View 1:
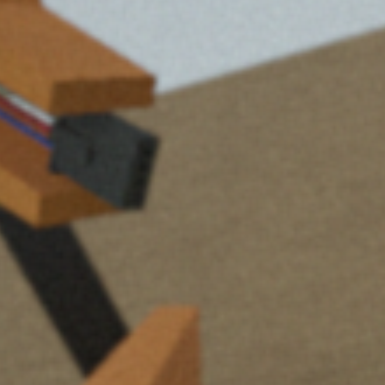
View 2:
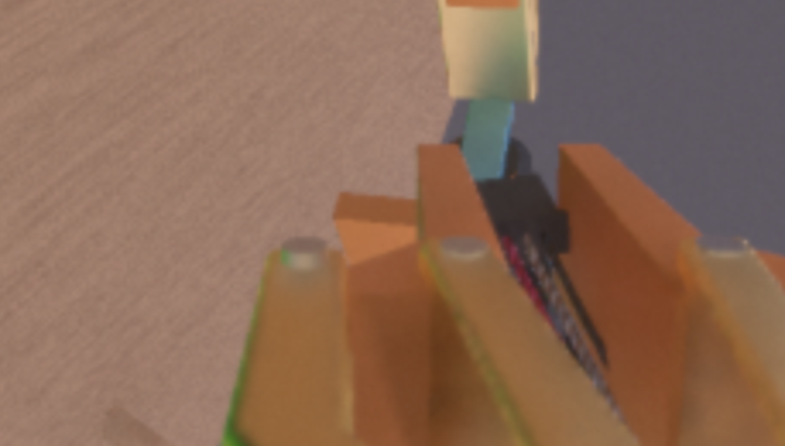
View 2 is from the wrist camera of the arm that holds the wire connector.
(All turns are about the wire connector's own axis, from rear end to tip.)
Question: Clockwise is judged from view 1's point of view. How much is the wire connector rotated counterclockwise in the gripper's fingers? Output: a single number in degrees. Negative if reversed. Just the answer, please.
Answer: -8
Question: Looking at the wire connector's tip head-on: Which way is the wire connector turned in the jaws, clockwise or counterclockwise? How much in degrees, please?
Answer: 8 degrees clockwise
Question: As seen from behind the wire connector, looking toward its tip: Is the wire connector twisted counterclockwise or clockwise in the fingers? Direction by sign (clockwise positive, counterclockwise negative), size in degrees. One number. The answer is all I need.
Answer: -8
